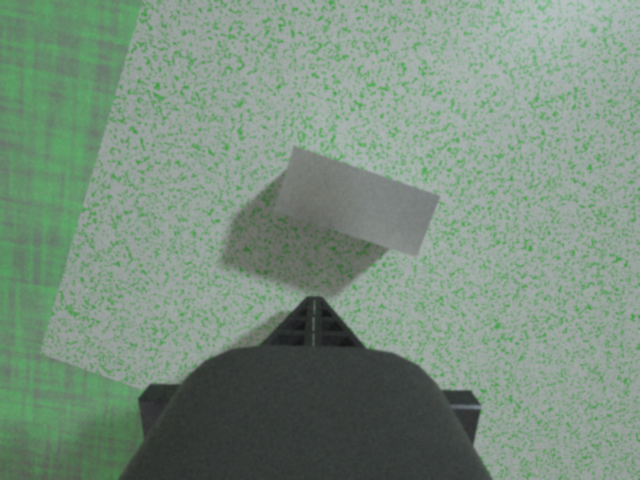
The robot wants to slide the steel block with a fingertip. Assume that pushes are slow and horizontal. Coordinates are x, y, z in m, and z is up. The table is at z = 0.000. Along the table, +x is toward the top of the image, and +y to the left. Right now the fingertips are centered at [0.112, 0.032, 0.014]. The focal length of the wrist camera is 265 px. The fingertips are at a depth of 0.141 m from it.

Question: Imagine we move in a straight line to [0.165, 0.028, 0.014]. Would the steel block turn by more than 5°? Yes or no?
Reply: Yes

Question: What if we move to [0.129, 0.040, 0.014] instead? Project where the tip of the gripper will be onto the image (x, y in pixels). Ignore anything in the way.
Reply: [299, 273]

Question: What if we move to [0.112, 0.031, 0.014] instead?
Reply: [316, 305]
